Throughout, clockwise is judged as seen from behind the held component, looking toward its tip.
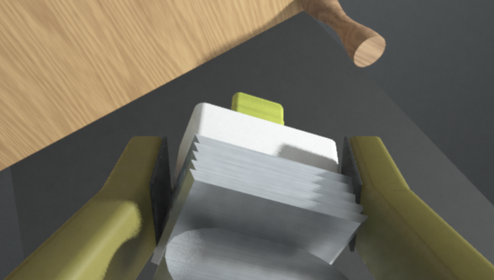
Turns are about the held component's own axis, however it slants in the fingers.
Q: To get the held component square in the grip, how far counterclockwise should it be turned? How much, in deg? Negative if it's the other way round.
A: +20.3

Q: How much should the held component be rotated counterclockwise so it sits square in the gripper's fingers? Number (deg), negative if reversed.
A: +20.3
